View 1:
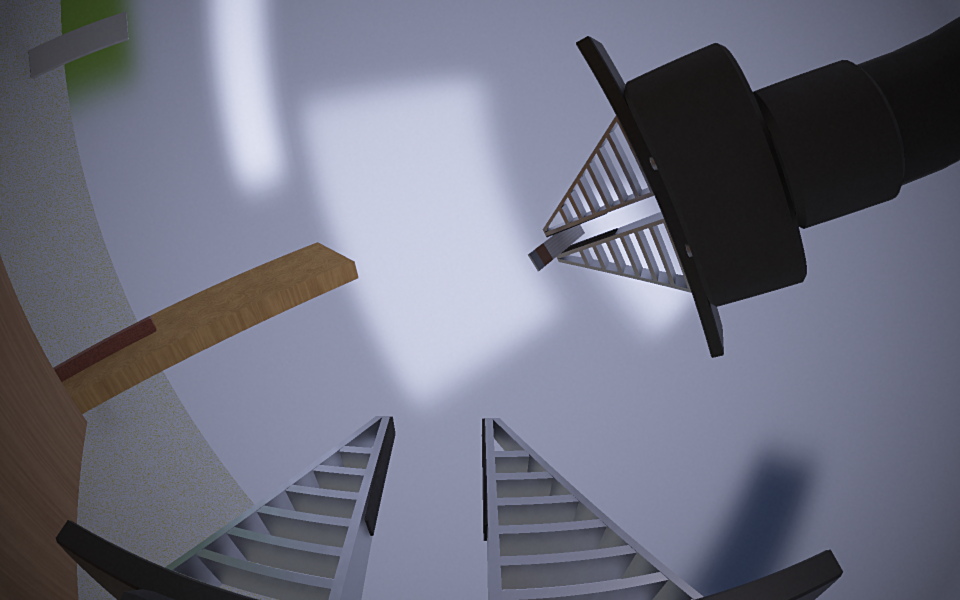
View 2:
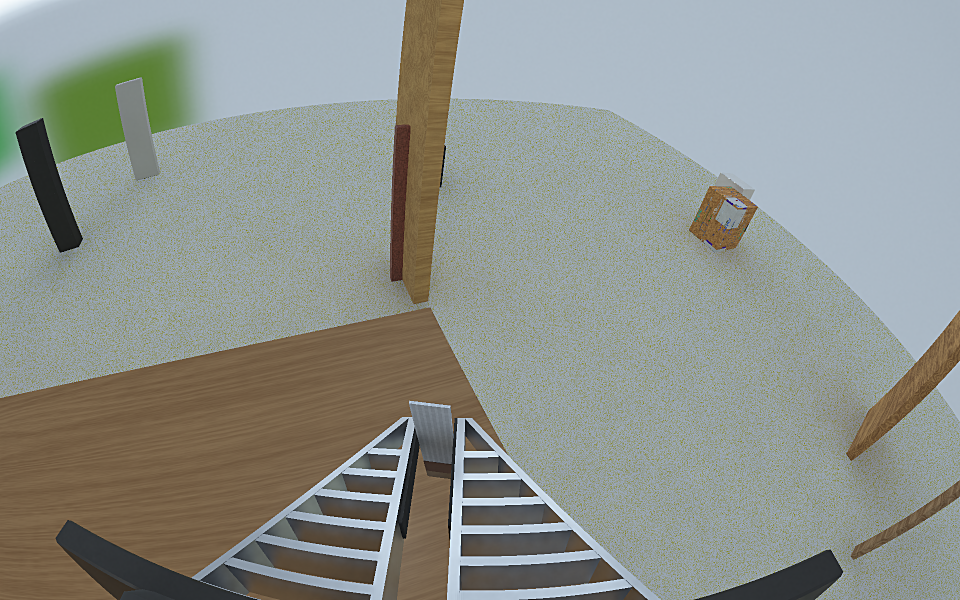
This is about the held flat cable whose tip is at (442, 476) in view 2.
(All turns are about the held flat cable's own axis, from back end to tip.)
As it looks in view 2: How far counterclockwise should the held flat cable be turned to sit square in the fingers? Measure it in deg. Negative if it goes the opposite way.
7

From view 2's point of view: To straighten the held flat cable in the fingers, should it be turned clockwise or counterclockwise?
Counterclockwise

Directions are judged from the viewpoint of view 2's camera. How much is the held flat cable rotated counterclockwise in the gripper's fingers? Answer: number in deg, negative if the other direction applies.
-7
